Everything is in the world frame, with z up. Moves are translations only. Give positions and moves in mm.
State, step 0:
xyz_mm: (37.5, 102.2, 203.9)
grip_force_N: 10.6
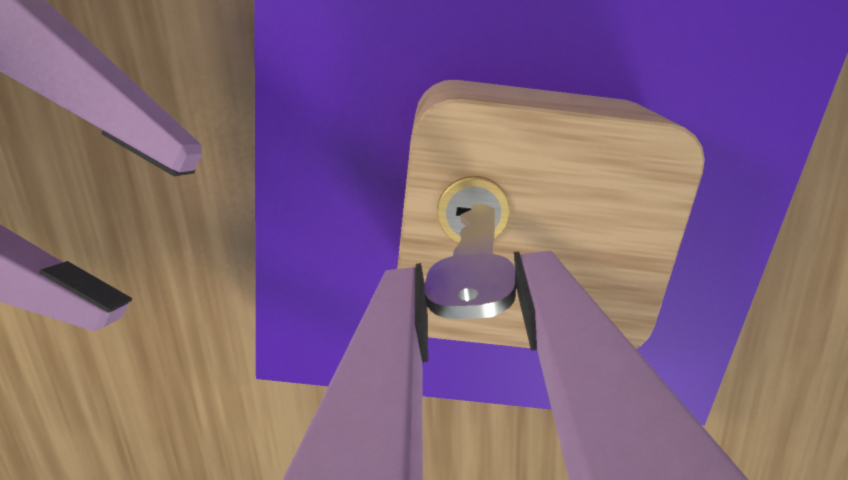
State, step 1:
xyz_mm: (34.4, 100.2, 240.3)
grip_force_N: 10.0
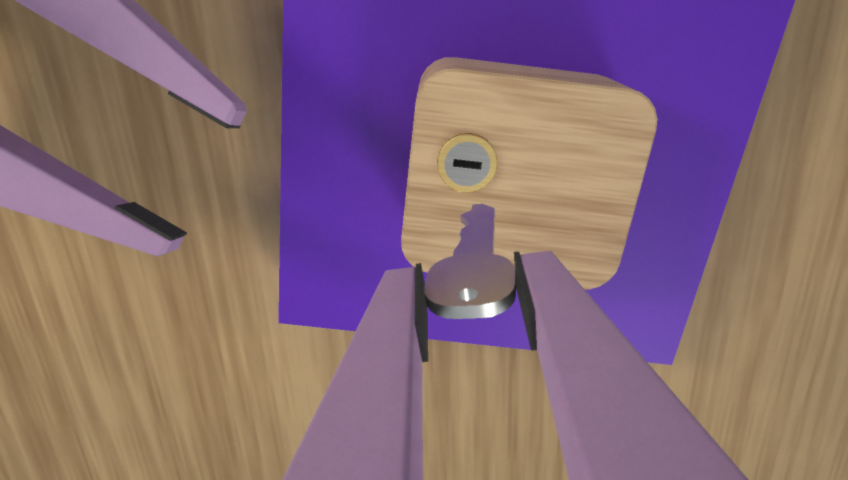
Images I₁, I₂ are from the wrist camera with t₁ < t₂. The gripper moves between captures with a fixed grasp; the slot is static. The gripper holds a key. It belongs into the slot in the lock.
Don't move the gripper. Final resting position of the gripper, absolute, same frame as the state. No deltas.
(34.4, 100.2, 240.3)
